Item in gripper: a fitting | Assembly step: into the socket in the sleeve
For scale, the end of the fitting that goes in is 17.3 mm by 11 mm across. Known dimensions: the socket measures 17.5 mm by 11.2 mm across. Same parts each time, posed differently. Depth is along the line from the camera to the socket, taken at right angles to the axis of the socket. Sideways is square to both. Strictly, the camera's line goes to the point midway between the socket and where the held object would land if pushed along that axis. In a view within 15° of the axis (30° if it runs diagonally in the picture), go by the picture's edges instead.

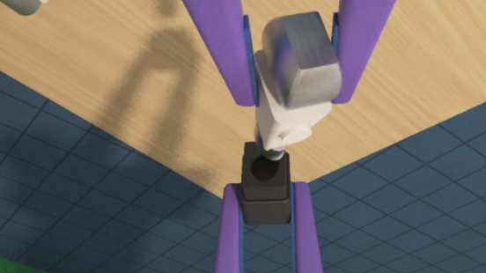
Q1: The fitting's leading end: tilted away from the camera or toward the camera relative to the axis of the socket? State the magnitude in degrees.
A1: away, 19°

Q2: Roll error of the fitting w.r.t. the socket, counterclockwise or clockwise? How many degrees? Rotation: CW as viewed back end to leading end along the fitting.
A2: counterclockwise, 19°

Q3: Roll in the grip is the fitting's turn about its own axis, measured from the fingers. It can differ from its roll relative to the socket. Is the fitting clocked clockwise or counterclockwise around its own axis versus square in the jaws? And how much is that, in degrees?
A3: counterclockwise, 17°

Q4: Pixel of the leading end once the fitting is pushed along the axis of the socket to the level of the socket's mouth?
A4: x=271, y=163

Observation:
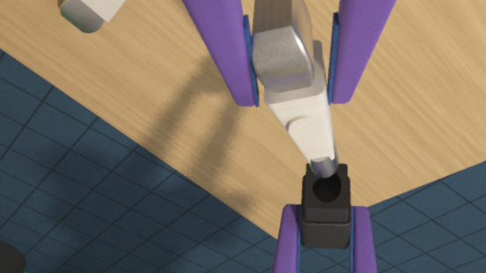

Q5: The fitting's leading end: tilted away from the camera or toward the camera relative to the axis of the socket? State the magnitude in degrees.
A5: away, 5°

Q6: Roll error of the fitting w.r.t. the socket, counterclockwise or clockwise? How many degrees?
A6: counterclockwise, 2°

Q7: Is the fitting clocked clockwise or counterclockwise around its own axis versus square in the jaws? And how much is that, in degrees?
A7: clockwise, 1°

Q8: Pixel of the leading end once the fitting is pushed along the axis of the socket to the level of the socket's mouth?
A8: x=323, y=189

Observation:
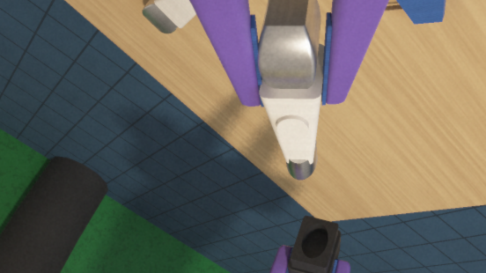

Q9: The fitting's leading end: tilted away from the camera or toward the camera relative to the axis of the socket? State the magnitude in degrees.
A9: toward, 3°

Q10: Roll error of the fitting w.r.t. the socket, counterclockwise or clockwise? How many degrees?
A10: counterclockwise, 11°

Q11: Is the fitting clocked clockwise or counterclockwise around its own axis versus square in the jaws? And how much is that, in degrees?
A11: clockwise, 7°

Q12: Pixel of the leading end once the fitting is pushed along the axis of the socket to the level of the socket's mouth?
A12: x=304, y=241

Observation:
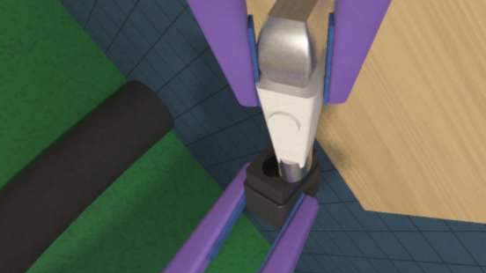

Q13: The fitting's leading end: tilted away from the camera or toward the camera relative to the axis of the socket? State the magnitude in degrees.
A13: toward, 4°

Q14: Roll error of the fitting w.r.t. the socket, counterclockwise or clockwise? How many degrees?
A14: counterclockwise, 18°

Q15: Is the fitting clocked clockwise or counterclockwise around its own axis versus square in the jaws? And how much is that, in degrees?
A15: clockwise, 19°

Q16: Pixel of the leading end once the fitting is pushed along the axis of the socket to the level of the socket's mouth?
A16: x=295, y=166

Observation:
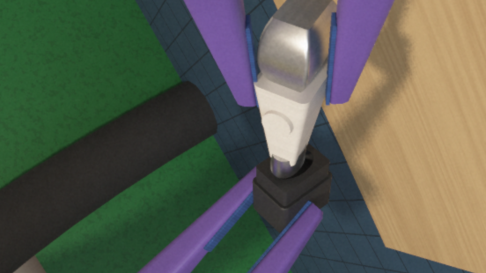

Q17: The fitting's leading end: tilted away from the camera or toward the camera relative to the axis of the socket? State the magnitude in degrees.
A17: away, 2°

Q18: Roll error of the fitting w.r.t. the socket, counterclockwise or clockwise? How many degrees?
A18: counterclockwise, 22°

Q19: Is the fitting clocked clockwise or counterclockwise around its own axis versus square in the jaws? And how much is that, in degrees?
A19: clockwise, 27°

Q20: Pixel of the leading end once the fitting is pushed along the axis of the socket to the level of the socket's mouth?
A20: x=287, y=165

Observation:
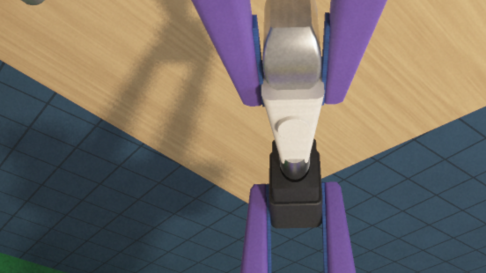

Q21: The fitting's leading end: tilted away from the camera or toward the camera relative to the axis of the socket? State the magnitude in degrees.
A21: 0°

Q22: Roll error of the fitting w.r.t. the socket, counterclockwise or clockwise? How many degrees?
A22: 0°

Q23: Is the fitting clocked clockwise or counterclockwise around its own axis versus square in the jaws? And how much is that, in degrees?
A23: 0°

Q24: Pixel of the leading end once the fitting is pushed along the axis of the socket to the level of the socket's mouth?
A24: x=294, y=162

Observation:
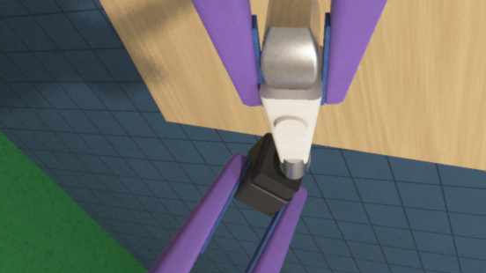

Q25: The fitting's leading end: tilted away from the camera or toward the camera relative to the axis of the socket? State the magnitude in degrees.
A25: away, 11°

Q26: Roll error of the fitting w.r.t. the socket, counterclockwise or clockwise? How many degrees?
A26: counterclockwise, 11°

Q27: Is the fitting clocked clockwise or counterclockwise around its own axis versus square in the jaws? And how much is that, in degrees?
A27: clockwise, 4°

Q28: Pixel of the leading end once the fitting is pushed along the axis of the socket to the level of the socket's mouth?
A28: x=283, y=171

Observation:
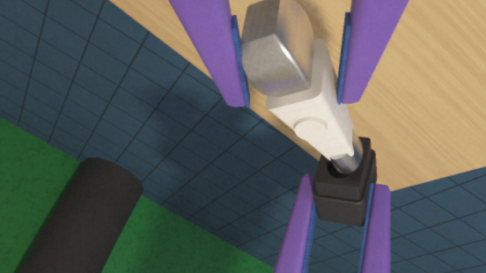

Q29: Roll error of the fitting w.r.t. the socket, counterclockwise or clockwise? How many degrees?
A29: counterclockwise, 11°

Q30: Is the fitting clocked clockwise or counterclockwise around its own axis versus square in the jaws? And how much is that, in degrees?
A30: clockwise, 7°

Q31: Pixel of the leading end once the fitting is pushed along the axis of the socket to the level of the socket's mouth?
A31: x=349, y=160
